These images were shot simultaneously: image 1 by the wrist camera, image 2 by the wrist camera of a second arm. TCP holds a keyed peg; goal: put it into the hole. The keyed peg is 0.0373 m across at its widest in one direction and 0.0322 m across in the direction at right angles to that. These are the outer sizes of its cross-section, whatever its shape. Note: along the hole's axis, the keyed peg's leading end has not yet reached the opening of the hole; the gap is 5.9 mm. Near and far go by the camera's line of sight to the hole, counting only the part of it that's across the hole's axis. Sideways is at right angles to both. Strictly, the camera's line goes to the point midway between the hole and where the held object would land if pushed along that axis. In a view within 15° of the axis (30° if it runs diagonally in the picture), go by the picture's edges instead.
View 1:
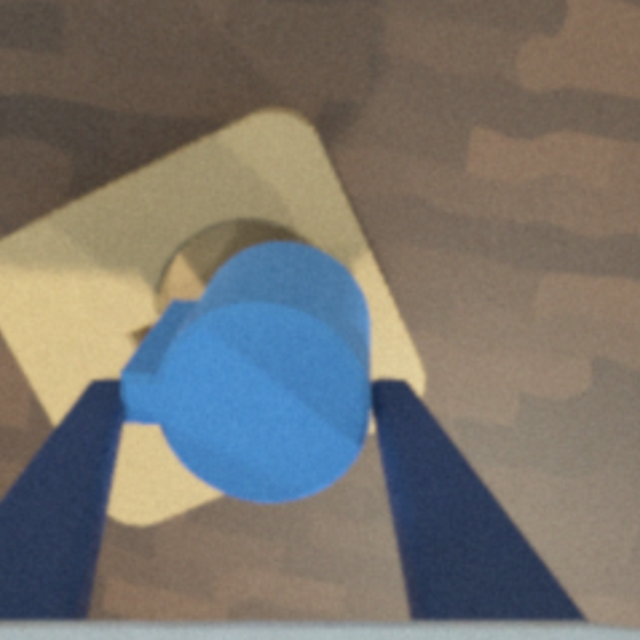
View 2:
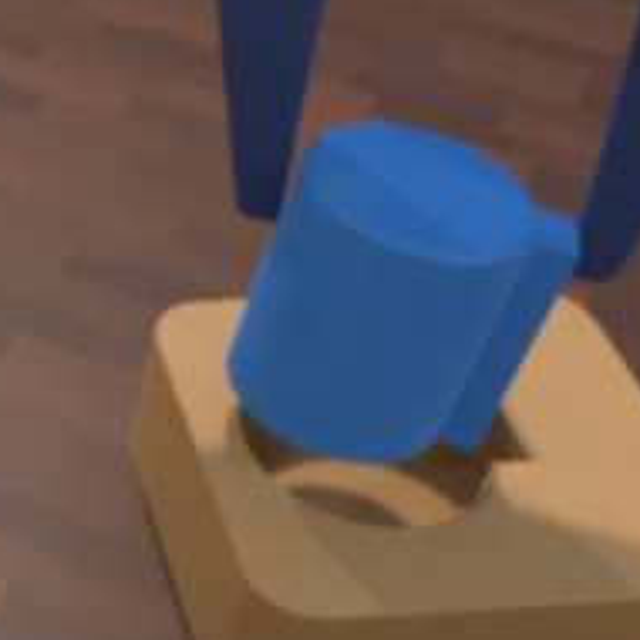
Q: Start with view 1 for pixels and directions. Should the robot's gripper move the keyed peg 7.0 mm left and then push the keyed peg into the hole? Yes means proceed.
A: No. Tilt the keyed peg's tail end 4.8° right and 3.5° toward the camera, pivoting on its leading end. Turn it 25.8° counterclockwise, as seen from its tail end. Then make that move, and push it straight in.
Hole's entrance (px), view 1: (249, 314)
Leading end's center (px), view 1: (284, 322)
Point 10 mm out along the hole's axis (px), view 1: (246, 329)
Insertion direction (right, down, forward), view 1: [0.05, -0.23, 0.97]
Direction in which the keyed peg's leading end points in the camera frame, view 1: [0.14, -0.28, 0.95]
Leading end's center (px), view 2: (330, 394)
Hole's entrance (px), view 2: (368, 434)
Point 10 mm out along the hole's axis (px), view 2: (386, 384)
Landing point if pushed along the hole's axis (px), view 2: (320, 424)
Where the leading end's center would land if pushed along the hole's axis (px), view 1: (285, 313)
